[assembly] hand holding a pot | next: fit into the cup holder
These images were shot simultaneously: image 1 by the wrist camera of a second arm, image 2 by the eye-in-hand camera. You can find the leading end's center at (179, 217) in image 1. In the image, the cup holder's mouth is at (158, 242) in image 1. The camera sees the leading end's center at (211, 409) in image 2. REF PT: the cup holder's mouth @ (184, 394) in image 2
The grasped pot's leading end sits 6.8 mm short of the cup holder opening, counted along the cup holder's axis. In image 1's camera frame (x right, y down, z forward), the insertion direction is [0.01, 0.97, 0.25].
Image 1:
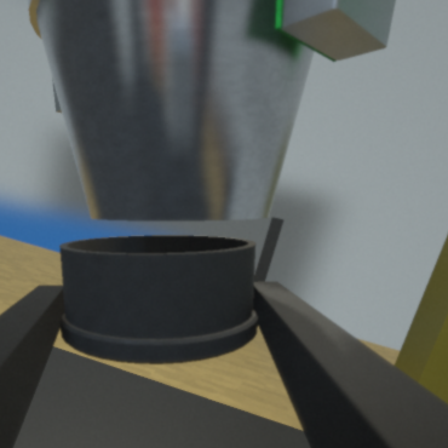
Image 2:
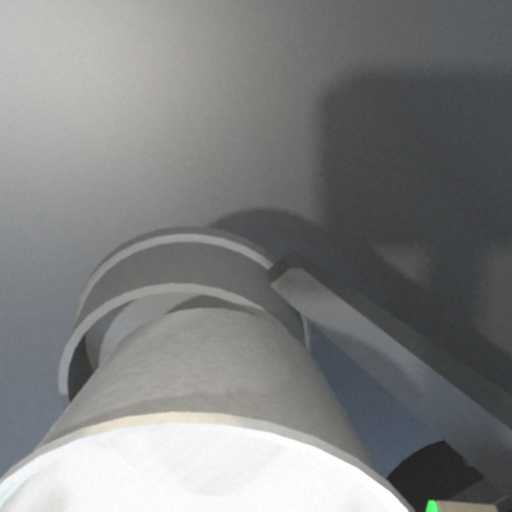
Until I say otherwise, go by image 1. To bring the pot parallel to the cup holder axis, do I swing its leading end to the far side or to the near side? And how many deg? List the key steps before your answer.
If it were straight, the pot would be seen about 88° from end-on
It's seen about 88° from end-on
Its rear end leans 88 - 88 = 0°
So: 0°
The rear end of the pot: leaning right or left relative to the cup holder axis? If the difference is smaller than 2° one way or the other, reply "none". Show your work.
Leading end at (179, 217)
30 mm back along its center line: (179, 89)
If it were straight, that would be at (179, 89)
The difference has a component of 0.3 px right
At about 4.14 px/mm, that's 0.3 / 4.14 = 0.1 mm
Its rear end leans asin(0.1 / 30) = 0° that way
So: none
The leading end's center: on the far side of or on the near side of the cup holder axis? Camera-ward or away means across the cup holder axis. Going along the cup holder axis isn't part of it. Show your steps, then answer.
Image 1: leading end at (179, 217), cup holder at (158, 242)
Image 2: leading end at (211, 409), cup holder at (184, 394)
Let g be the gap along the axis, d the offset away from image 1's camera, and s the offset to the right in image 1
s ≈ 5.7 mm
In image 1 it looks 6.5 mm out along the axis: 1.0 g + 0.1 d = 6.5
In image 2 it looks 5.6 mm across the axis (right is positive): -0.77 d + 0.64 s = 5.6
Solving: g = 6.8 mm, d = -2.5 mm
So: near side
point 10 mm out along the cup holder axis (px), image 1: (157, 204)
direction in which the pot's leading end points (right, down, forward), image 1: [0.01, 0.97, 0.25]
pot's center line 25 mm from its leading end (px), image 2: (204, 508)
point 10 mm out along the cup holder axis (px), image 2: (179, 427)
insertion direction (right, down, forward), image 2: [0.05, -0.43, 0.90]
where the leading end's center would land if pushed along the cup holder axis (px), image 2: (212, 387)
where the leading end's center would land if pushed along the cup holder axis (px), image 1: (179, 243)
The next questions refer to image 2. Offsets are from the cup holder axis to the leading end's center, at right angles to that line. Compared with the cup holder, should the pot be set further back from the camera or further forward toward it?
Further back
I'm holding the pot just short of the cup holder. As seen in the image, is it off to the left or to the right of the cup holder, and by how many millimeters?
To the right, 5.6 mm
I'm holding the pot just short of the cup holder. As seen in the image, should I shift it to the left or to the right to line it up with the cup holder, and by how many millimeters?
To the left, 5.6 mm
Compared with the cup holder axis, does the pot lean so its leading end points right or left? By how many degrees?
0°
